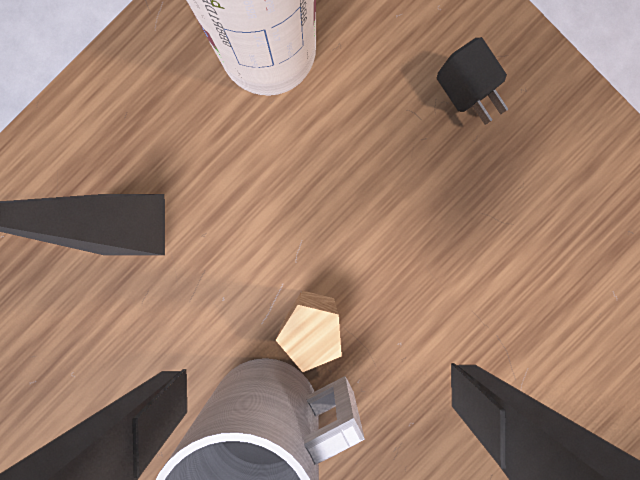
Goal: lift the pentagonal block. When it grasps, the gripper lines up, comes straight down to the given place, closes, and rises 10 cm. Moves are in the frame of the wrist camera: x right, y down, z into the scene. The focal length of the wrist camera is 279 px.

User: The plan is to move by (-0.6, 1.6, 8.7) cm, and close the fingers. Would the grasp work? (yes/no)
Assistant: yes

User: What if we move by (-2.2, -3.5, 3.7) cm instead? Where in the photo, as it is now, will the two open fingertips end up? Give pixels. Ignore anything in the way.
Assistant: (178, 278) and (371, 274)

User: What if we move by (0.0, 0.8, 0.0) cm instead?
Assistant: (186, 413) and (451, 407)
